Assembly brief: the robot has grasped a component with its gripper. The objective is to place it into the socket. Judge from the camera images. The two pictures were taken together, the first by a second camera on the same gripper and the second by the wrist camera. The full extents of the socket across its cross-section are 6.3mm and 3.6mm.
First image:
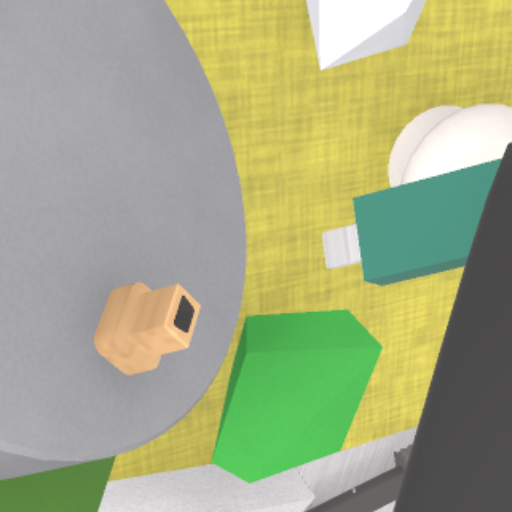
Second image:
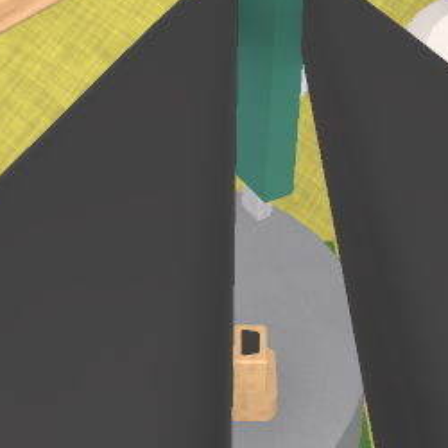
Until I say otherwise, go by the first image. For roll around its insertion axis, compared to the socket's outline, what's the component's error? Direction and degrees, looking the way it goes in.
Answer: Counterclockwise 31°

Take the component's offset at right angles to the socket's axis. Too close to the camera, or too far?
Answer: Too far.

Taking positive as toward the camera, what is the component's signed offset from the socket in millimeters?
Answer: -5.2 mm

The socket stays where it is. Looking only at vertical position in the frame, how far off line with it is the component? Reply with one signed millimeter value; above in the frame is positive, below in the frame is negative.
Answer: +3.8 mm

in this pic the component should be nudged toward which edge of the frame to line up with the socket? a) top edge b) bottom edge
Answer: b
